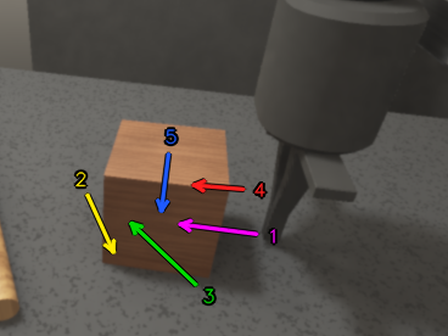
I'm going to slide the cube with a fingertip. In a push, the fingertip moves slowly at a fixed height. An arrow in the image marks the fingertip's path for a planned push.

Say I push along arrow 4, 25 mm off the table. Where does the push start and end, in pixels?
From (243, 189) to (194, 185)

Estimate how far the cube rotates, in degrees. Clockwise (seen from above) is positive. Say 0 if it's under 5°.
-11
